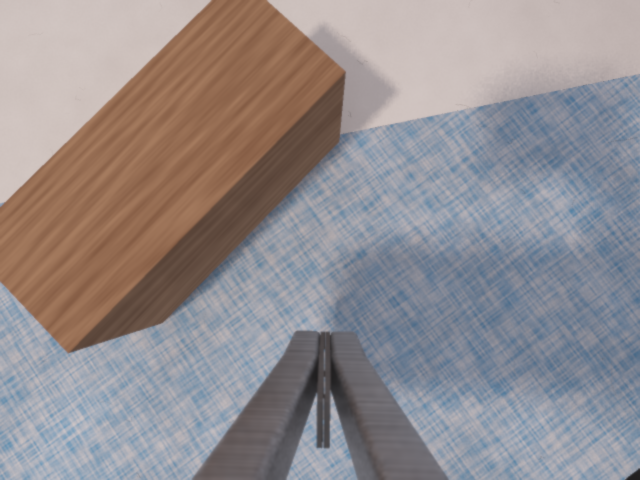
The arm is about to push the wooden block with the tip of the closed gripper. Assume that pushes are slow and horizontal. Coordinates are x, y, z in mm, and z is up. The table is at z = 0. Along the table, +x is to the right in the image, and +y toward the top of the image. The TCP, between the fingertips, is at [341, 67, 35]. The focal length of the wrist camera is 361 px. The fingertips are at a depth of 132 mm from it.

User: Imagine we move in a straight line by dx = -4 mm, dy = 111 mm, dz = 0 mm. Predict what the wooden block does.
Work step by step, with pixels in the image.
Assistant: The push goes from [325, 348] to [313, 58].
In the image, it goes mostly up.
The center of mass is at [193, 180]. Projected to the push's height, it's at [189, 178].
The push's line passes right of the center of mass.
Pushing up, right of the center of mass, turns it counterclockwise.
Answer: It slides, and turns counterclockwise by about 20° (seen from above).

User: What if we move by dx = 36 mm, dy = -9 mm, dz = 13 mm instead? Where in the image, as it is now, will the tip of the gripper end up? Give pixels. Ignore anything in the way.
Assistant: [436, 386]

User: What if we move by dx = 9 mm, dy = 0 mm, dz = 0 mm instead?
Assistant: [348, 349]
